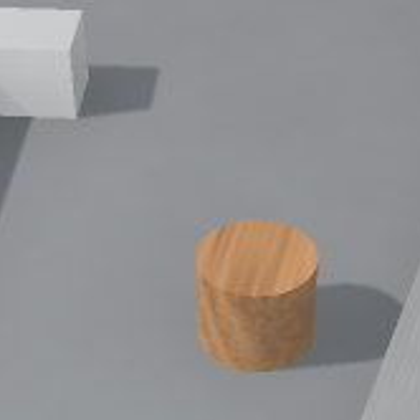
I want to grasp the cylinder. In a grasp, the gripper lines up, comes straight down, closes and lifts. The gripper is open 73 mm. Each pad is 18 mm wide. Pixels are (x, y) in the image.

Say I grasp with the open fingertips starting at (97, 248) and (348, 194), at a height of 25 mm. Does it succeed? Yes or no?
No
